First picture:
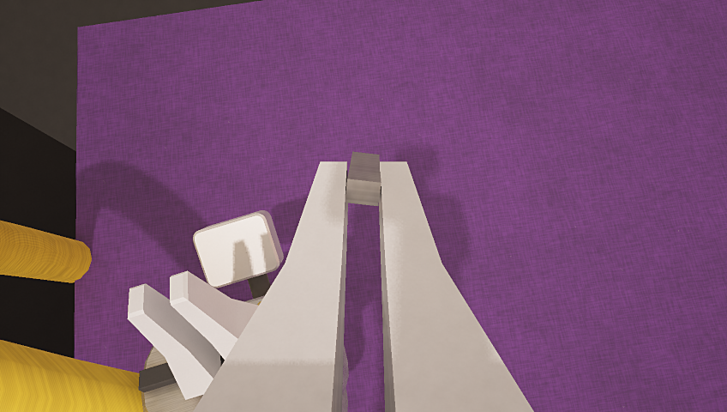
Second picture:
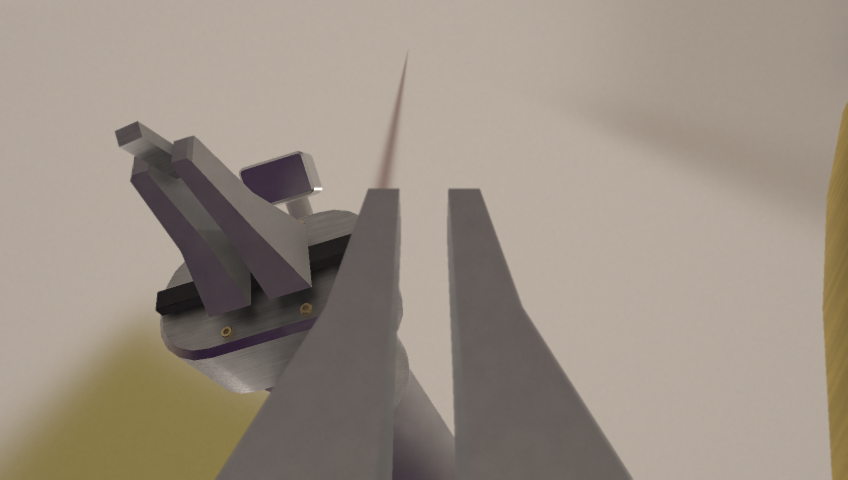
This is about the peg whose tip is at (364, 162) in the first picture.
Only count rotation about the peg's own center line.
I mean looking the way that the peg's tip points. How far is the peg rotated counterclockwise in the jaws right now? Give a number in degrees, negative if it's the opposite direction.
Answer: -6
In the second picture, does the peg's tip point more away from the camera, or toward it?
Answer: toward
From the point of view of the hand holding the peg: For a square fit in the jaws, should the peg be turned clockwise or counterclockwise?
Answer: counterclockwise
